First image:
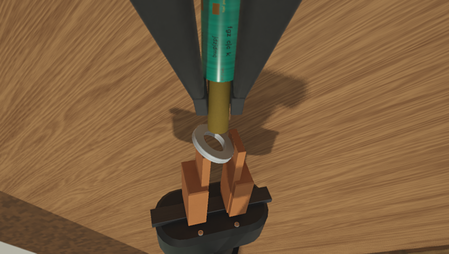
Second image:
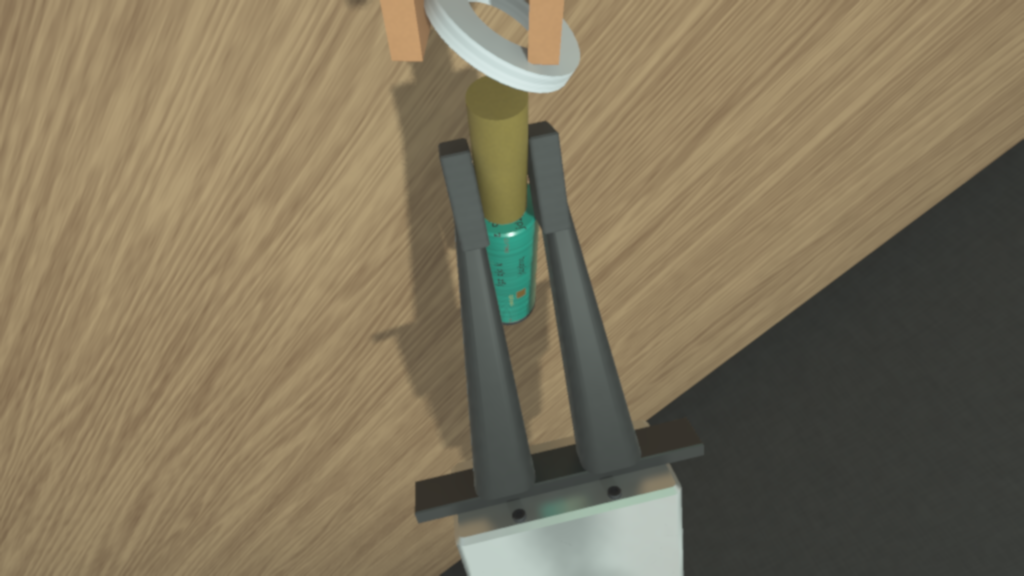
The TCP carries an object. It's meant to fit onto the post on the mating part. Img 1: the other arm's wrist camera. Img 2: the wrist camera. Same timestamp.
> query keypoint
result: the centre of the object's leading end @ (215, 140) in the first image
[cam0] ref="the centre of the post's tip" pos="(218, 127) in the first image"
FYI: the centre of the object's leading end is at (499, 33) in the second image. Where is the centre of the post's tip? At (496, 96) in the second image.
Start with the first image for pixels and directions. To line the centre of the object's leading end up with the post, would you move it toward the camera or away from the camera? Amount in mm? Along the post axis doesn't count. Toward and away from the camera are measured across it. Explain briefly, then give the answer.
The first image: leading end at (215, 140), post at (218, 127)
The second image: leading end at (499, 33), post at (496, 96)
Let g be the gap along the axis, d the offset away from the first image's camera, and s the offset to the right in the first image
s ≈ -1.7 mm
In the first image it looks 9.8 mm out along the axis: 0.79 g - 0.62 d = 9.8
In the second image it looks 12.1 mm out along the axis: 0.72 g + 0.68 d - 0.13 s = 12.1
Solving: g = 14.3 mm, d = 2.4 mm
Answer: Toward, 2.4 mm
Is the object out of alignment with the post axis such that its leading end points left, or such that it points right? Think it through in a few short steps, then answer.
Leading end at (215, 140)
10 mm back along its center line: (208, 149)
If it were straight, that would be at (214, 151)
The difference has a component of 6.8 px left
At about 1.34 px/mm, that's 6.8 / 1.34 = 5.1 mm
Its rear end leans asin(5.1 / 10) = 31° that way, so its leading end points right
Answer: Right
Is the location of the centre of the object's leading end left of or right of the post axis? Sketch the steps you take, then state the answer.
Leading end at (215, 140), post at (218, 127)
Gap along the axis ≈ 14.2 mm
Pushed straight on, it lands at (215, 125)
Its miss has a component of 2.5 px left
Scale that way ≈ 1.45 px/mm
Offset = 2.5 / 1.45 = 1.7 mm
Answer: Left
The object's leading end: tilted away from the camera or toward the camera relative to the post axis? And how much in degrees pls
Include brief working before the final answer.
Leading end at (215, 140)
10 mm back along its center line: (208, 149)
If it were straight, that would be at (214, 151)
The difference has a component of 0.1 px away from the camera
At about 0.91 px/mm, that's 0.1 / 0.91 = 0.1 mm
Its rear end leans asin(0.1 / 10) = 1° that way, so its leading end points toward the camera
Answer: Toward, 1 degree
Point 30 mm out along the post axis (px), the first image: (217, 158)
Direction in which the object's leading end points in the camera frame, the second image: [-0.47, 0.51, 0.72]
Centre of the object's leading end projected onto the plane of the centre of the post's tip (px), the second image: (501, 87)
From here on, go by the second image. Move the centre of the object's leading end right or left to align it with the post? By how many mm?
Left, 1.2 mm
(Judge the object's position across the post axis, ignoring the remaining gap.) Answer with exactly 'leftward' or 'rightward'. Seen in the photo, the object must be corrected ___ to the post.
leftward
